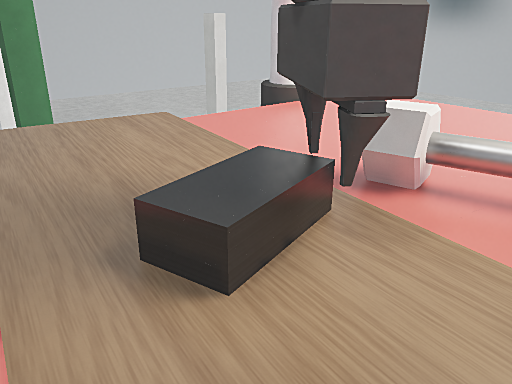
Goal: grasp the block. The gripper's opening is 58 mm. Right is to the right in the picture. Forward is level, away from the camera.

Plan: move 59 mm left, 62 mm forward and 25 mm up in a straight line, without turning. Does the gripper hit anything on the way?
No
